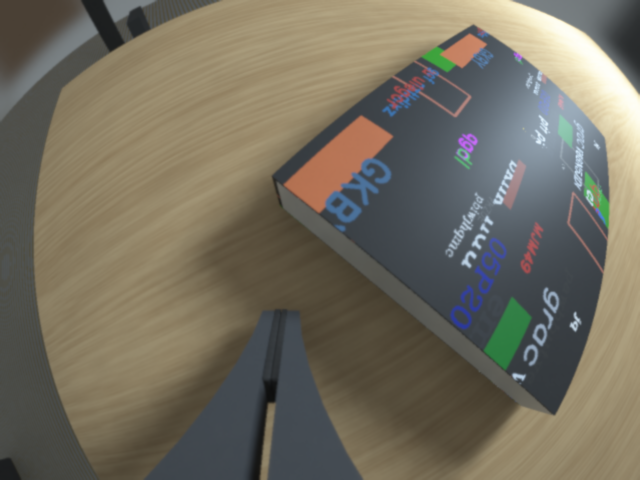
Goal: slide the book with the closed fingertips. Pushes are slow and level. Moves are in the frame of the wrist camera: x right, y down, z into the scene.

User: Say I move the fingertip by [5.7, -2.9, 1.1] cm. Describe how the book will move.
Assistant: It slides along with almost no turn.

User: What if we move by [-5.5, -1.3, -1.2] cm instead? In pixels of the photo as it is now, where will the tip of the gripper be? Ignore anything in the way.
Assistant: [118, 280]
